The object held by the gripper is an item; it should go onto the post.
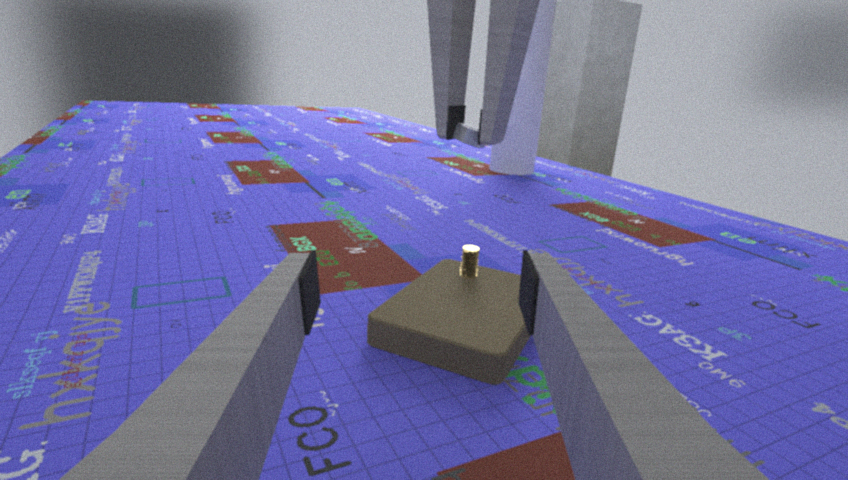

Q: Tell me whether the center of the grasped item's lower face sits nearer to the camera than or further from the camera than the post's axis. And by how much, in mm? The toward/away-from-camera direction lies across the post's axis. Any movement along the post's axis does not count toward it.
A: Further, 2 mm

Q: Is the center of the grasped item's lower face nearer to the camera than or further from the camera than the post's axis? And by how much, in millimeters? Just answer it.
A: Further, 2 mm

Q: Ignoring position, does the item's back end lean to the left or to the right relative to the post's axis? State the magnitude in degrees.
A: Right, 15.2 deg

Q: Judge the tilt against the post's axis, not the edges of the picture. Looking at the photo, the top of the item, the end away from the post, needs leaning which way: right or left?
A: left

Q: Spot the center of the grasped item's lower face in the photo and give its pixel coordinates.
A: (468, 143)

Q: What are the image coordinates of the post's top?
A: (471, 248)

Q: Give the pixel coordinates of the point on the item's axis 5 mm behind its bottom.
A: (472, 132)

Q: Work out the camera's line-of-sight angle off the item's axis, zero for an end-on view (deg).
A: 84.3 deg

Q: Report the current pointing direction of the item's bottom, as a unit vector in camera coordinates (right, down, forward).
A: [-0.32, 0.90, 0.30]

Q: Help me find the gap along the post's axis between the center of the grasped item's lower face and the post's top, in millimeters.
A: 46 mm

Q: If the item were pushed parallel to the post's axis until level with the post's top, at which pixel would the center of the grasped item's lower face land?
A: (459, 245)

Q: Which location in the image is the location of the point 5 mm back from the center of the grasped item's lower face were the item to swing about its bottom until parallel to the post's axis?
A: (469, 131)

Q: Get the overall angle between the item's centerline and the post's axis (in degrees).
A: 15.3 deg

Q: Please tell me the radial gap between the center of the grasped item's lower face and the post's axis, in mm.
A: 6 mm
